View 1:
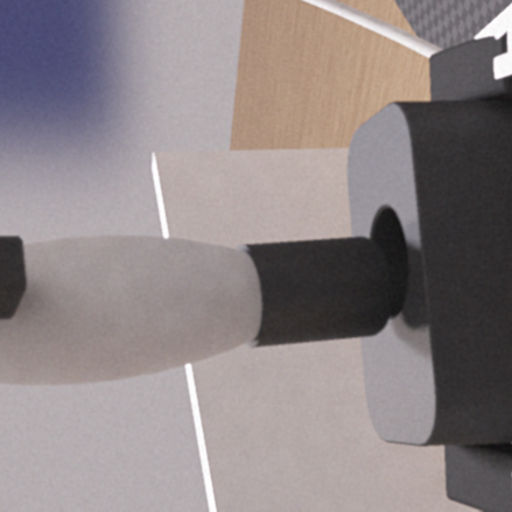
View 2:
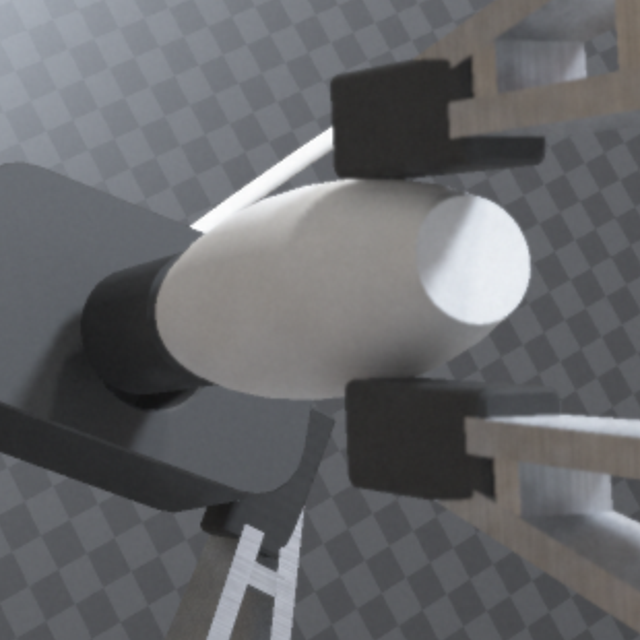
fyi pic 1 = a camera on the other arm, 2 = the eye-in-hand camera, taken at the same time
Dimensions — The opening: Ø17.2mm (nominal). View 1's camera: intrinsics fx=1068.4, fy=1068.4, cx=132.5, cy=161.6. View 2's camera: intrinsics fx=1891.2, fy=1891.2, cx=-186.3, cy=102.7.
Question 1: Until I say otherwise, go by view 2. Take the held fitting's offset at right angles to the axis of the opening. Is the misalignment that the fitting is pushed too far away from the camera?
No
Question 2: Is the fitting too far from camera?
No
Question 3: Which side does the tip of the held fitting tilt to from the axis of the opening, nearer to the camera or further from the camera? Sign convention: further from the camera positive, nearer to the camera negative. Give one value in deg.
7.0
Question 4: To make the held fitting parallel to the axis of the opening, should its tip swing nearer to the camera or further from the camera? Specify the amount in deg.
Nearer, 7.0 degrees
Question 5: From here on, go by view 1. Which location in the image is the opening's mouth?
(387, 261)
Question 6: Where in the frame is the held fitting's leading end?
(369, 285)
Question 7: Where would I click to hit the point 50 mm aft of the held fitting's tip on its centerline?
(52, 311)
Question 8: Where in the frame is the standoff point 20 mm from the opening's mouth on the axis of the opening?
(262, 265)
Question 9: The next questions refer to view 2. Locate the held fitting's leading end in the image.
(137, 331)
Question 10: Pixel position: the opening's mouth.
(150, 341)
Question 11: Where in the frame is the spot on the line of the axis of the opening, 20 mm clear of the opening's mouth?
(235, 310)
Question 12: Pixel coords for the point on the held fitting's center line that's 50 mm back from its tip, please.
(343, 287)
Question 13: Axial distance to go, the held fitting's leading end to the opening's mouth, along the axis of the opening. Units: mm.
3.5 mm
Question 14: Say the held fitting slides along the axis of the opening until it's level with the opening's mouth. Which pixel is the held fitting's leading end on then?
(123, 336)
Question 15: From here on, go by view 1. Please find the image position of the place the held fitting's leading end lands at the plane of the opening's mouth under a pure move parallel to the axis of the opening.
(391, 285)
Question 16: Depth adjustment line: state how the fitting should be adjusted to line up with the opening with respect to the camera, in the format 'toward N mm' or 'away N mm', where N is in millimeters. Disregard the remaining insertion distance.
away 1.1 mm
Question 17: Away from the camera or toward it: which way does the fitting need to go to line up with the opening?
away
